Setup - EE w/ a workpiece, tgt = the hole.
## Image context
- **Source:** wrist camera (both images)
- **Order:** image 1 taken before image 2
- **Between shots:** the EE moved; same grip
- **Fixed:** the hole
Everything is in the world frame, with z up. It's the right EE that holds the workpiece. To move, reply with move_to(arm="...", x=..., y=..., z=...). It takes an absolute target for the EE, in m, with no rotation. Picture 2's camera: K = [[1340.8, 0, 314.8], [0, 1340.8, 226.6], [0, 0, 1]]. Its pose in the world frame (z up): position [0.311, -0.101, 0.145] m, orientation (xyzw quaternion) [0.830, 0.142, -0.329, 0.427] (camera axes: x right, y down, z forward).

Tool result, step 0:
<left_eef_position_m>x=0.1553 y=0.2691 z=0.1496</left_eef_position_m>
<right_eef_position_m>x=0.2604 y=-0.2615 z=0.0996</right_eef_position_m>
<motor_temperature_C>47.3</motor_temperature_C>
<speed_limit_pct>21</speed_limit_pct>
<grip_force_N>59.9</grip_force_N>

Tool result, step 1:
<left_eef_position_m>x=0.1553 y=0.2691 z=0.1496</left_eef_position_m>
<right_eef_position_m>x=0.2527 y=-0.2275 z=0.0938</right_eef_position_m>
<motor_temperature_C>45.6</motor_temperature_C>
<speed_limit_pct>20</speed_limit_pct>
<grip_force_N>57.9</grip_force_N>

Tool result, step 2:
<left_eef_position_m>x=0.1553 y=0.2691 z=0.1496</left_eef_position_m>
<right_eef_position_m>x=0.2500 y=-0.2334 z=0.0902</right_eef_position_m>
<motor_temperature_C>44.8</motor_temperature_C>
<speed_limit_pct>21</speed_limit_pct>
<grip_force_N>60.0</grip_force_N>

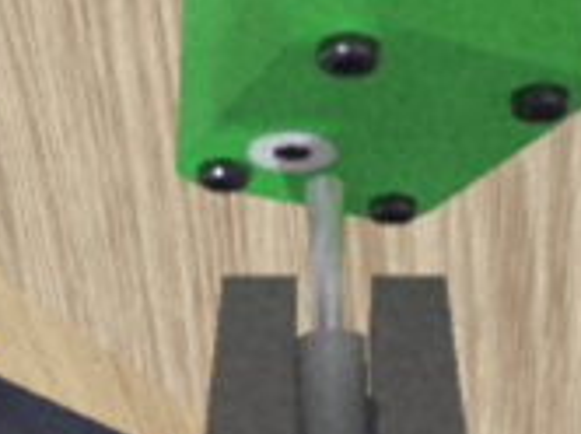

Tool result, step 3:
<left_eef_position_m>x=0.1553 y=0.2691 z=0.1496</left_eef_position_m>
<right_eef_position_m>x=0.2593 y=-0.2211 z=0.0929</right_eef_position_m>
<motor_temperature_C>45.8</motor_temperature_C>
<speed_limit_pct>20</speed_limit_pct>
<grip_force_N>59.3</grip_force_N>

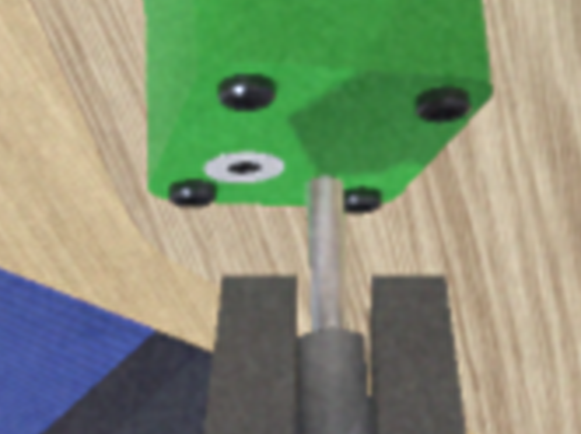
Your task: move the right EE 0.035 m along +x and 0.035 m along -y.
move_to(arm="right", x=0.2943, y=-0.2561, z=0.0929)
